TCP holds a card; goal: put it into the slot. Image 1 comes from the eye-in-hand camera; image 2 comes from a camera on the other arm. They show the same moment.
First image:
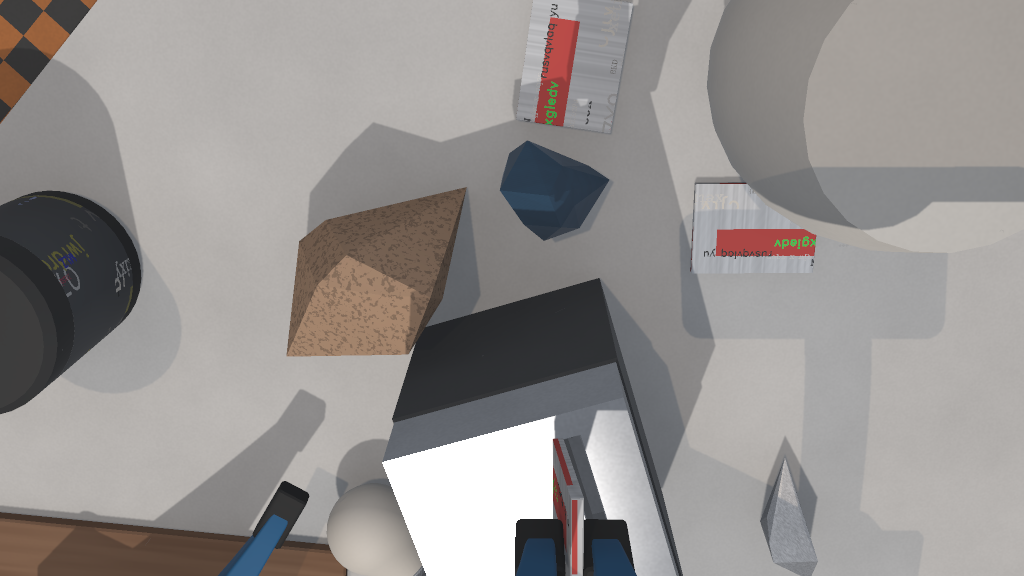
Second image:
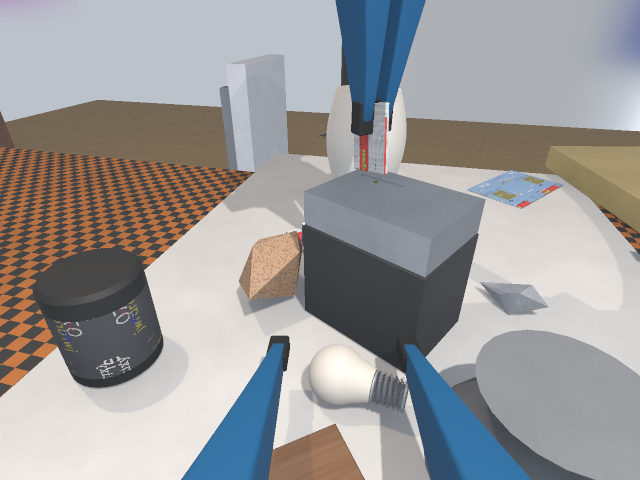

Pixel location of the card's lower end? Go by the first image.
[557, 497]
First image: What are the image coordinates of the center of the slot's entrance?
[588, 493]
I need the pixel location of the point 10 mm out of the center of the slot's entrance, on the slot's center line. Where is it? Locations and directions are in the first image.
[591, 521]
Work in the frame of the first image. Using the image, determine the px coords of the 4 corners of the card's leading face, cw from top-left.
[552, 438], [563, 437], [563, 555], [552, 556]
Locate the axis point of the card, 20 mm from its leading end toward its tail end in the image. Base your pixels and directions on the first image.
[569, 539]
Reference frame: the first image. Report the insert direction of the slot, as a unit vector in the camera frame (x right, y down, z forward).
[0.02, -0.32, 0.95]
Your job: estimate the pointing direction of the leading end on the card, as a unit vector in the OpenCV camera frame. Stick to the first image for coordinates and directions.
[-0.05, -0.14, 0.99]
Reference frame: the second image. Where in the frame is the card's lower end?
[369, 171]
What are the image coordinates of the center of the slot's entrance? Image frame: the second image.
[381, 179]
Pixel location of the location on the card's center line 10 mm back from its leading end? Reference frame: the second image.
[370, 150]
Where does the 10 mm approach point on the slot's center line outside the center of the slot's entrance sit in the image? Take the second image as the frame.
[383, 160]
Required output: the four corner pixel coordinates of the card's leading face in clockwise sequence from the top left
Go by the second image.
[354, 168], [357, 168], [387, 174], [383, 174]
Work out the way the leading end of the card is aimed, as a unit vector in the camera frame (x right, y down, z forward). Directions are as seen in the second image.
[0.03, 0.94, 0.33]
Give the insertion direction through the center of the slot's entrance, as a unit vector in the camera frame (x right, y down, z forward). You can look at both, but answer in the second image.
[0.00, 0.86, 0.50]
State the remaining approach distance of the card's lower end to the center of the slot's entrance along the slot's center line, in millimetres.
5 mm
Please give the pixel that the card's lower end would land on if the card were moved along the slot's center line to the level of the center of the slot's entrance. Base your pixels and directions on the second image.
[369, 180]
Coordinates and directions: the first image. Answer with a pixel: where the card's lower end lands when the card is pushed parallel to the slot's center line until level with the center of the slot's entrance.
[557, 484]
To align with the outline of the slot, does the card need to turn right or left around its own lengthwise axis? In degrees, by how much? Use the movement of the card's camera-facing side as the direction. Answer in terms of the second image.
17° right
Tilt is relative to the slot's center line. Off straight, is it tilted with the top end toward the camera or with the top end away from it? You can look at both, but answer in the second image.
Top away
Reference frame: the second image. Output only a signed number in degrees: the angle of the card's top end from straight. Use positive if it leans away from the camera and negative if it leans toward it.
11
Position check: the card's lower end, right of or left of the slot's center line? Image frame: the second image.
left
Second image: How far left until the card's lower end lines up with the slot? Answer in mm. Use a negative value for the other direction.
-6
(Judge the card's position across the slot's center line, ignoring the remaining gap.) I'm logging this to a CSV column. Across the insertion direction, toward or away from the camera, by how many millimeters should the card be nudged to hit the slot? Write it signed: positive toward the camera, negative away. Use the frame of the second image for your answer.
-2
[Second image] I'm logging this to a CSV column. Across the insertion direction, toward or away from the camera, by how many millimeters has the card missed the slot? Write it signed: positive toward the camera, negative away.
2
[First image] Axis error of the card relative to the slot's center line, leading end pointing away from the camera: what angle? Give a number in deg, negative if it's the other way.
+10
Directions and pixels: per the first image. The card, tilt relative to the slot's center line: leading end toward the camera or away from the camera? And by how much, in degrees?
10° away
